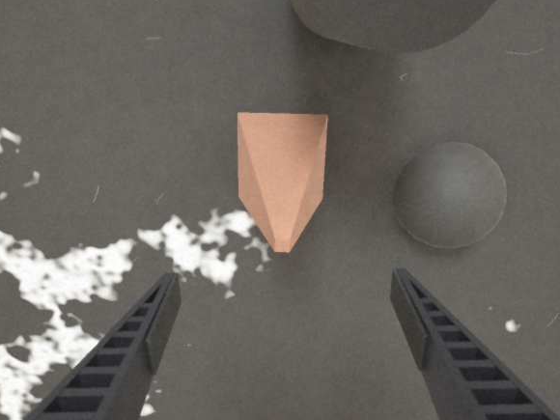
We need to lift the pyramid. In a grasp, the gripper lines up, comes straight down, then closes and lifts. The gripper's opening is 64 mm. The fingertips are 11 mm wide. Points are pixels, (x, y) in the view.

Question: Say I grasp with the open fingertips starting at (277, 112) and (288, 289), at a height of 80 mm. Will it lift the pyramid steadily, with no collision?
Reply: Yes
